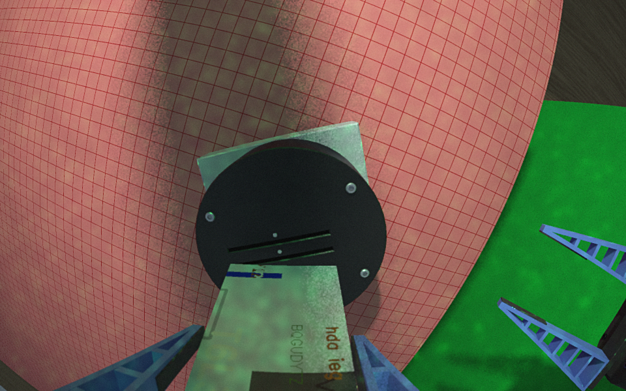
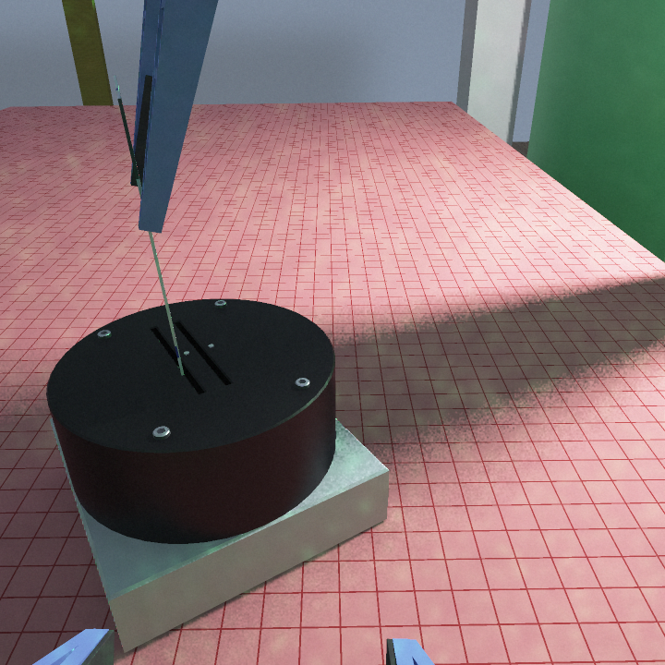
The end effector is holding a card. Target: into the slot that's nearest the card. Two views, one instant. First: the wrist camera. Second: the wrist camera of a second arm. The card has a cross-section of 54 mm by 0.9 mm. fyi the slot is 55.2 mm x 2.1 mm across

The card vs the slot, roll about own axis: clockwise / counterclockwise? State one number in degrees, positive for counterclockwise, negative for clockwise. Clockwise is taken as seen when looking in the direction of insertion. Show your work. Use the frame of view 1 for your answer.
Across its leading end, its midline runs from [233, 264] to [333, 266]
Matched to the slot, that would run from [235, 273] to [332, 256]
So it's rolled about 13° clockwise
So: -13
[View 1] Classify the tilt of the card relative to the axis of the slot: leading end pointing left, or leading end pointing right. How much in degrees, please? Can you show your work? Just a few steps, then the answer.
Leading end at [282, 266]
50 mm back along its center line: [274, 340]
If it were straight, that would be at [273, 335]
The difference has a component of 2.4 px right
At about 2.77 px/mm, that's 2.4 / 2.77 = 0.9 mm
Its rear end leans asin(0.9 / 50) = 1° that way, so its leading end points left
So: left, 1°
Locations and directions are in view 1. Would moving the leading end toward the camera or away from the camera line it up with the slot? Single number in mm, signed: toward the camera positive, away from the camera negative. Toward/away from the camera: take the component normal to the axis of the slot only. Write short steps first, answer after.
View 1: leading end at [282, 266], slot at [281, 258]
View 2: leading end at [174, 336], slot at [175, 356]
Let g be the gap along the axis, d the offset away from view 1's camera, and s the offset to the right in view 1
s ≈ 1.1 mm
In view 1 it looks 3.7 mm out along the axis: 0.49 g + 0.87 d - 0.01 s = 3.7
In view 2 it looks 7.4 mm out along the axis: 0.86 g + 0.07 d - 0.5 s = 7.4
Solving: g = 9.3 mm, d = -1.0 mm
So: -1.0
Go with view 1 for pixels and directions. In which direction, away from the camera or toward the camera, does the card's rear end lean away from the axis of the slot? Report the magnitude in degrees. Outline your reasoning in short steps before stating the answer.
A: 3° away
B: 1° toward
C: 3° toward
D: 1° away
Leading end at [282, 266]
50 mm back along its center line: [274, 340]
If it were straight, that would be at [273, 335]
The difference has a component of 4.8 px away from the camera
At about 1.87 px/mm, that's 4.8 / 1.87 = 2.6 mm
Its rear end leans asin(2.6 / 50) = 3° that way, so its leading end points toward the camera
So: A
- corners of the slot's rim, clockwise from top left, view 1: [233, 264], [331, 247], [332, 250], [234, 268]
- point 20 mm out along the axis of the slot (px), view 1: [278, 278]
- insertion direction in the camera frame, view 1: [-0.02, -0.29, 0.96]
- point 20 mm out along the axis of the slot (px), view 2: [167, 309]
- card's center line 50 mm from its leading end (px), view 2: [144, 204]
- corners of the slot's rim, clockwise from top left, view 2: [150, 328], [156, 326], [204, 391], [198, 393]
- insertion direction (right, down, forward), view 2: [0.01, 0.87, 0.49]
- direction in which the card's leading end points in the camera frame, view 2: [0.06, 0.86, 0.51]
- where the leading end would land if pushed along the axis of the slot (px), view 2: [177, 358]
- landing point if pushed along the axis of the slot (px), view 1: [284, 257]
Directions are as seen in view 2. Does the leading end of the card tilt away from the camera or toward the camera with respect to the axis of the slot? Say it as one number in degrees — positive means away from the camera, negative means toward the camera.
1
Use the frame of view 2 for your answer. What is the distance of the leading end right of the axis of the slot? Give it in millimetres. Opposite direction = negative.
0.8
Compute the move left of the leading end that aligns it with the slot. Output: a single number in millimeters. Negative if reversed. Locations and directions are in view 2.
0.8
